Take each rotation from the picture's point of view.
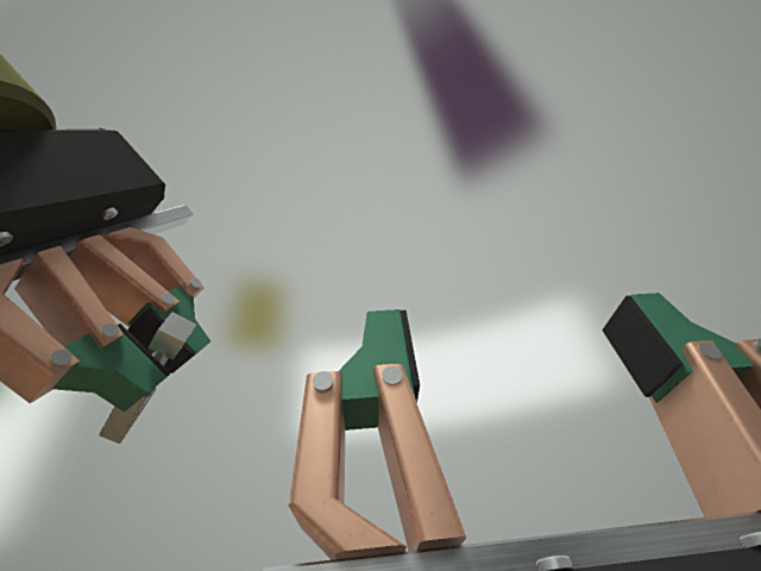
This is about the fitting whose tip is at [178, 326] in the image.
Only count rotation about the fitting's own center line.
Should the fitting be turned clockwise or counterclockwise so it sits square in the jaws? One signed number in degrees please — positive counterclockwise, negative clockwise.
-16
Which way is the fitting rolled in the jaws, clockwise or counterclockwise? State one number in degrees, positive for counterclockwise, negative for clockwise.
16
